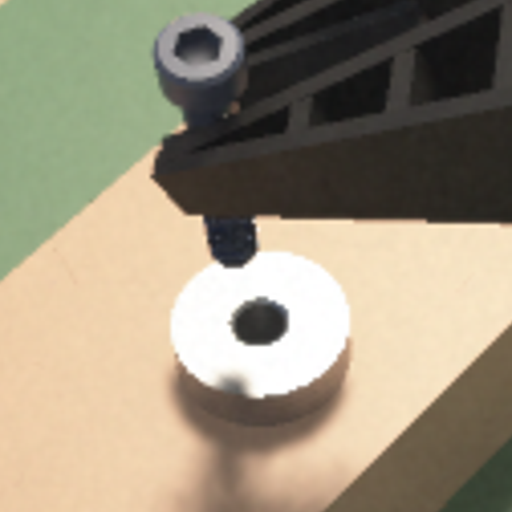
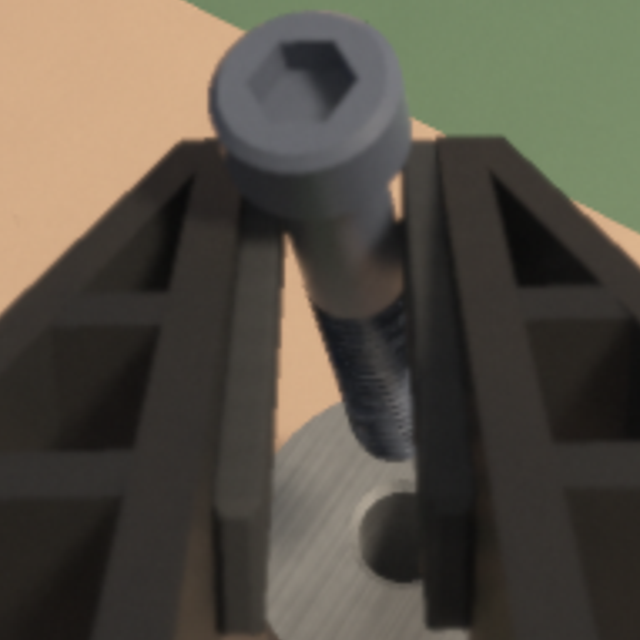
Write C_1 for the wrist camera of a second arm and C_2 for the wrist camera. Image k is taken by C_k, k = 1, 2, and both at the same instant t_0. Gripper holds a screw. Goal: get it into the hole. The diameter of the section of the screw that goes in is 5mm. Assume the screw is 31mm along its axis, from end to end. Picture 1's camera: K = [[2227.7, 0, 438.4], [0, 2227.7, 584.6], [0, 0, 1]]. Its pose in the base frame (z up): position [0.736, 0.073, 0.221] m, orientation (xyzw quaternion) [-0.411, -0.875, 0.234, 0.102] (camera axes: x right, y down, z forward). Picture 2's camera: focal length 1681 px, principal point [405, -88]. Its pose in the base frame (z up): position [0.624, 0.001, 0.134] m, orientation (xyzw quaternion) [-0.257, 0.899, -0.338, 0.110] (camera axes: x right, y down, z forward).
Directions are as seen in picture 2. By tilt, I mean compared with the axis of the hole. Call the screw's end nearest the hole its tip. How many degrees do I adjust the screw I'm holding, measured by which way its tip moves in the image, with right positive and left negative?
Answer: -5°
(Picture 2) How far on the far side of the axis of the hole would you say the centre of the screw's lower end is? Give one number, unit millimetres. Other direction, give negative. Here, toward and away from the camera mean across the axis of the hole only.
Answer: 1
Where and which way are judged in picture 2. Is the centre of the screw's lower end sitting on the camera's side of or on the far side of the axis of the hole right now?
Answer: Far side
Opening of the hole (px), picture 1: [259, 322]
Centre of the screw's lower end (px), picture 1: [234, 248]
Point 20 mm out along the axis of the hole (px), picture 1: [241, 194]
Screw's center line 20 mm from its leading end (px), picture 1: [212, 124]
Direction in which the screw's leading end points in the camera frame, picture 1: [0.02, 0.41, 0.91]
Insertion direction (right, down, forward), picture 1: [0.01, 0.49, 0.87]
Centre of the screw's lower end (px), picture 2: [397, 419]
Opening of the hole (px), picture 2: [403, 533]
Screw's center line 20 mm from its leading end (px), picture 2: [342, 225]
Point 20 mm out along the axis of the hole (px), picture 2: [393, 373]
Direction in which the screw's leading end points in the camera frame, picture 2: [0.12, 0.65, 0.75]
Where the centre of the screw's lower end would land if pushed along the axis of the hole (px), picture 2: [402, 508]
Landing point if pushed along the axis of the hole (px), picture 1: [245, 321]
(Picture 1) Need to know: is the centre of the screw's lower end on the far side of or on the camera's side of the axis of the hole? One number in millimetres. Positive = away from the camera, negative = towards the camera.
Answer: 0
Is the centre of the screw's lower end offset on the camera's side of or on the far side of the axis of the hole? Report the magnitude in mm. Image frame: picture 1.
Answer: 0 mm
